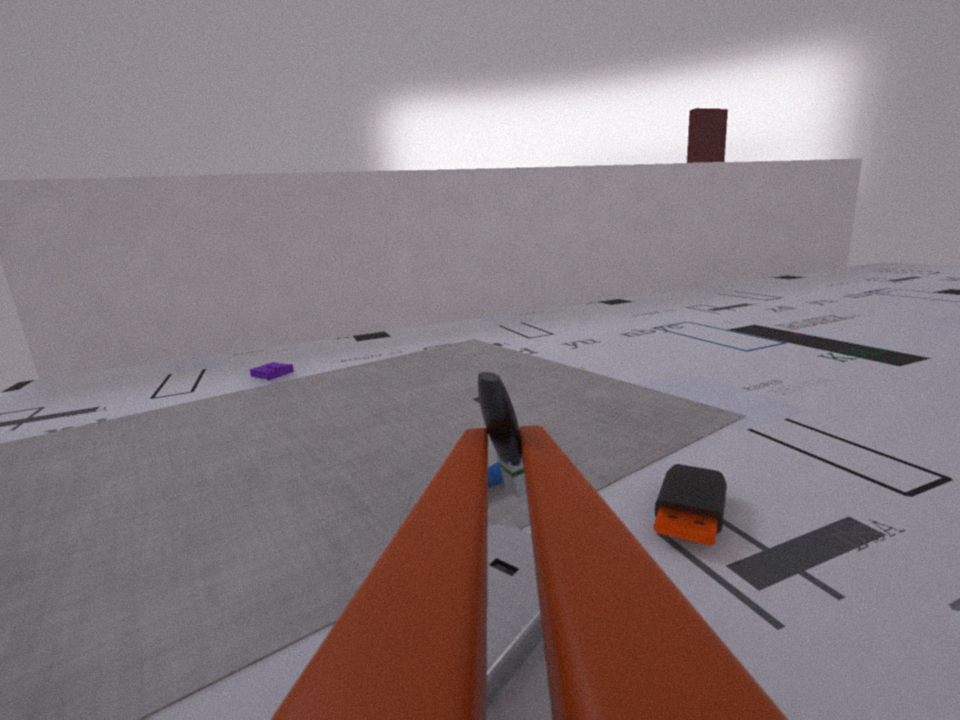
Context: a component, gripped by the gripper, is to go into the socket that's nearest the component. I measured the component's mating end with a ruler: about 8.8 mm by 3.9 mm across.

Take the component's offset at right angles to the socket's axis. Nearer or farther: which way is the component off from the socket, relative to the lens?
Nearer

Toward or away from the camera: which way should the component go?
Away from the camera

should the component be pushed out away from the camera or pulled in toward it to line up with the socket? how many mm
pushed out away from the camera, 3.6 mm

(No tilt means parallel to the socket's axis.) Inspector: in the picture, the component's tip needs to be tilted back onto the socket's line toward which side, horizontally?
Left

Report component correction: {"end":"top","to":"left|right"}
{"end":"top","to":"right"}

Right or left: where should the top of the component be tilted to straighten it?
right

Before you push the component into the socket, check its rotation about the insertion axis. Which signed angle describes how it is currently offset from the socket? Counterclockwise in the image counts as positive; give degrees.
-28°

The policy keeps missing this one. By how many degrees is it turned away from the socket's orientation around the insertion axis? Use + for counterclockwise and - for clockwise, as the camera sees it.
-28°

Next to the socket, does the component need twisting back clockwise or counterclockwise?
counterclockwise

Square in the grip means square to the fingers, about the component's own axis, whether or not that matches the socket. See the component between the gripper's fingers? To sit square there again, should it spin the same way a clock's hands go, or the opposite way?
It should spin the same way as a clock's hands, by 25°.

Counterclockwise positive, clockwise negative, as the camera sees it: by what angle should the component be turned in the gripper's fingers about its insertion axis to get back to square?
-25°

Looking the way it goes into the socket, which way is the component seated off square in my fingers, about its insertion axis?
Counterclockwise

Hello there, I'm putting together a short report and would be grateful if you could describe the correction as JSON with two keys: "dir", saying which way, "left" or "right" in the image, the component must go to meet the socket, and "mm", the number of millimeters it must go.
{"dir": "left", "mm": 5.2}
